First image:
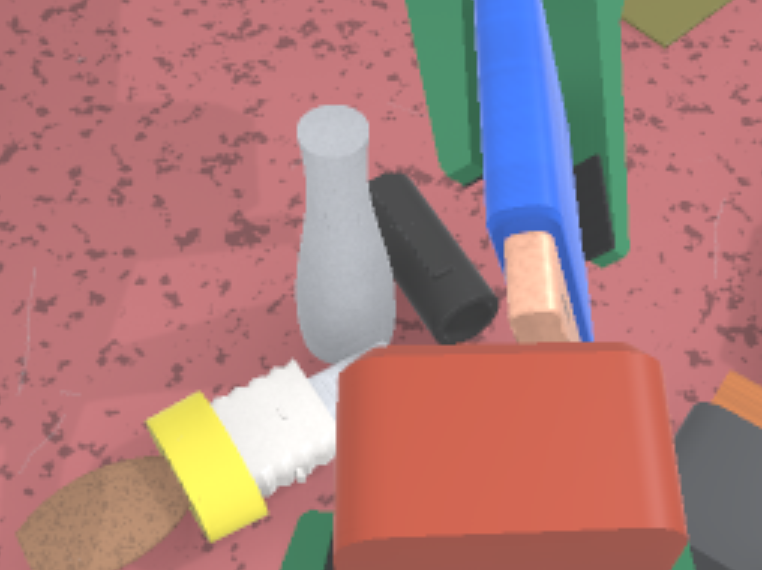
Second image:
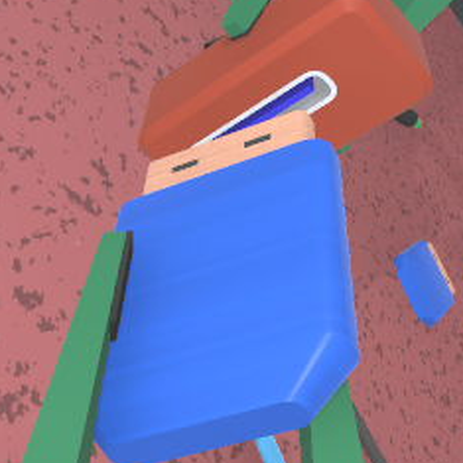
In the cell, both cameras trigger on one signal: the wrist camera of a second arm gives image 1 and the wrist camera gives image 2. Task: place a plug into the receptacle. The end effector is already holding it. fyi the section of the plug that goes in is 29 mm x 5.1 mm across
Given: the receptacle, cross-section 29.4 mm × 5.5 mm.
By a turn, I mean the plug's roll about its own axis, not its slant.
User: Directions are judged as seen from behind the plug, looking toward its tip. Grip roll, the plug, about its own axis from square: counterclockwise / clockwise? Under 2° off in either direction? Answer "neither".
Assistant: Counterclockwise

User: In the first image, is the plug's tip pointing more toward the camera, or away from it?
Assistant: Toward

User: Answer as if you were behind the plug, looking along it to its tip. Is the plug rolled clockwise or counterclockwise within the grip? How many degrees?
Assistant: Counterclockwise, 30°
